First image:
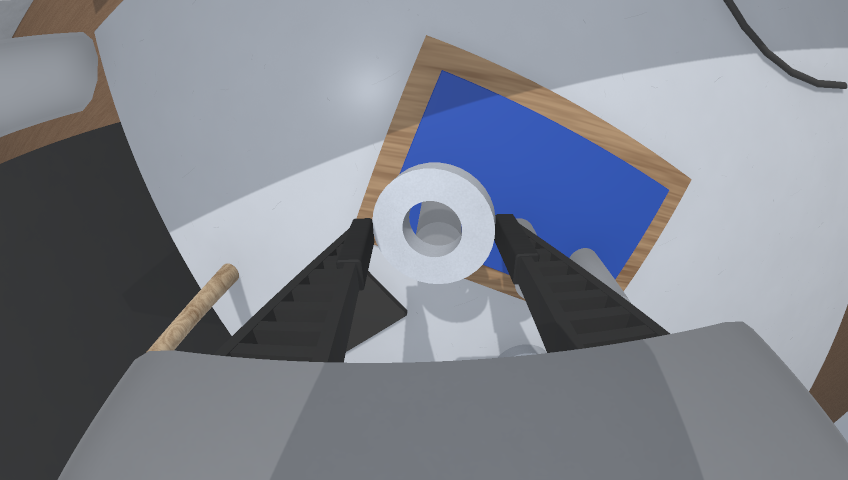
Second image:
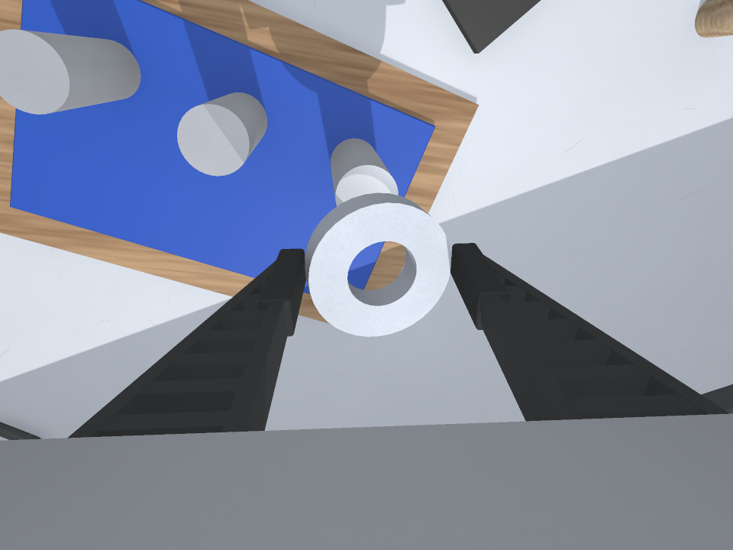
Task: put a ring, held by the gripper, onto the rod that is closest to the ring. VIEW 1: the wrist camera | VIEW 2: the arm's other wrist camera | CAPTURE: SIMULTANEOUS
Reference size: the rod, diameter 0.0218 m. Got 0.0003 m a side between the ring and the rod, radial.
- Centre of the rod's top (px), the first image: (438, 244)
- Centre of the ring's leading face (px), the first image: (436, 219)
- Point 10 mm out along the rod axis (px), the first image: (438, 254)
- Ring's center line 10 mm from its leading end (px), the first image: (432, 229)
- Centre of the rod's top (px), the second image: (367, 197)
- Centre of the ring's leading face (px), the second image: (373, 260)
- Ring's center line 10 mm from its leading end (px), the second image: (382, 273)
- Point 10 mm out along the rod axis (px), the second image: (370, 205)
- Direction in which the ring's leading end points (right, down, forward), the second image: [-0.25, -0.44, 0.86]
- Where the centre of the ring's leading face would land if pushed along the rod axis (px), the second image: (369, 244)
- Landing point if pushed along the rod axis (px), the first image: (437, 207)

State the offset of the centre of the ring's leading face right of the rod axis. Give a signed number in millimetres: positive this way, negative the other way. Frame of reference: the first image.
-1

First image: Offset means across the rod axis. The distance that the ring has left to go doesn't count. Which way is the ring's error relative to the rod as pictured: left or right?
Left

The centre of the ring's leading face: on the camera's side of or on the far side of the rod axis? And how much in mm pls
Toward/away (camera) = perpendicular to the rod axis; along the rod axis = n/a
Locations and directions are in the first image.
18 mm to the camera's side

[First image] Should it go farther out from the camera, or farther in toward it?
Farther out from the camera, 18 mm.

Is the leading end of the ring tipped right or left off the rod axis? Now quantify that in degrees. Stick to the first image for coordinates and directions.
8 degrees right

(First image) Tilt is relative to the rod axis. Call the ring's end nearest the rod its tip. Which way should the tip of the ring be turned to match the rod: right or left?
Left

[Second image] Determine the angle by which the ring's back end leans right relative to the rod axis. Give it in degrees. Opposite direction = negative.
8

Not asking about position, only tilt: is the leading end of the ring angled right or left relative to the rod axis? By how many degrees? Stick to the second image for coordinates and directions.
8 degrees left

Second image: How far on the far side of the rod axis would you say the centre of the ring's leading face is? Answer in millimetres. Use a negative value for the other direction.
17

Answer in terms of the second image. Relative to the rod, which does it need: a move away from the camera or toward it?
toward
